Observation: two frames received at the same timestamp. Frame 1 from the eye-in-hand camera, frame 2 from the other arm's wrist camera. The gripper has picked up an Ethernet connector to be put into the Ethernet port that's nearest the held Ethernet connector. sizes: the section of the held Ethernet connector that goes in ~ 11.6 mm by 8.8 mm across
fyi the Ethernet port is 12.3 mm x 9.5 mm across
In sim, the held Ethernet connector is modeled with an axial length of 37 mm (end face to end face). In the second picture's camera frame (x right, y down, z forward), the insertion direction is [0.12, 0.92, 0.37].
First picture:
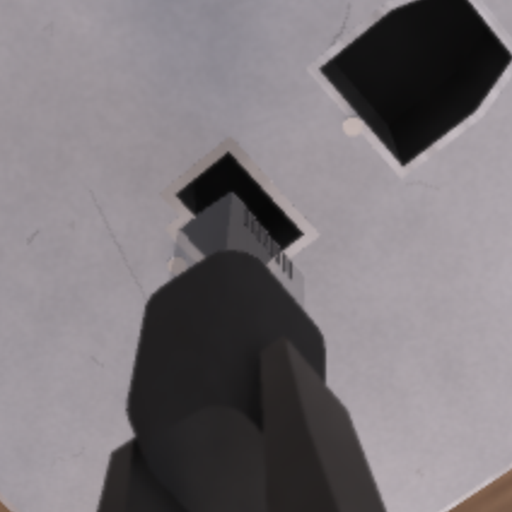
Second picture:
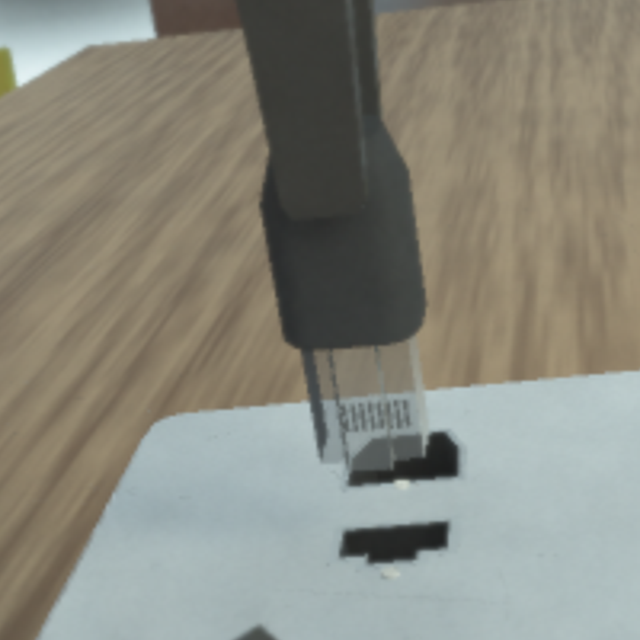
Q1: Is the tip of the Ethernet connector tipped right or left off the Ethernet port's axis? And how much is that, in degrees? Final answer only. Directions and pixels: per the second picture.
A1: Right, 1°
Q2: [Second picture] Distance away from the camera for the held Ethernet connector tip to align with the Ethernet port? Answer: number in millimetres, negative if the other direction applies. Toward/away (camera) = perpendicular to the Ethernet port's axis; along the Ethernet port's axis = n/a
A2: 0
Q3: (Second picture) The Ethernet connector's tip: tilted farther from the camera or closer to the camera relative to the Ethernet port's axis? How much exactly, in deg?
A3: Farther, 6°
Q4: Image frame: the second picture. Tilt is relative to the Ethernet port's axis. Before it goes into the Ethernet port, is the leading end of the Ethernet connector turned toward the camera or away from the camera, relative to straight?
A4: away
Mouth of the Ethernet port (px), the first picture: (240, 214)
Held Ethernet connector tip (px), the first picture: (242, 251)
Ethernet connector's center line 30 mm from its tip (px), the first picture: (226, 423)
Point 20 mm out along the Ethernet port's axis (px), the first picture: (247, 298)
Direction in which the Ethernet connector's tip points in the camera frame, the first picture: [0.10, -0.52, 0.85]
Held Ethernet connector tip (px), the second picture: (375, 447)
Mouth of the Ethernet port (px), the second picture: (394, 539)
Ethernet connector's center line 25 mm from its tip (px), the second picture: (342, 237)
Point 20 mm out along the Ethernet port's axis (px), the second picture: (372, 375)
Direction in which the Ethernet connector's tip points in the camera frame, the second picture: [0.13, 0.88, 0.46]
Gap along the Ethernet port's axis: 11 mm
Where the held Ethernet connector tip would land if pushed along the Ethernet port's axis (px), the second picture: (388, 538)
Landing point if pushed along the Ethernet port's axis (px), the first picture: (238, 206)
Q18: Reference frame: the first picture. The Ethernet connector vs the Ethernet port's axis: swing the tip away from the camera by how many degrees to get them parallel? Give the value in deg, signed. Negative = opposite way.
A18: 3
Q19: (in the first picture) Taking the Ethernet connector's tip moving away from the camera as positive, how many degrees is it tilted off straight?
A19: -3°
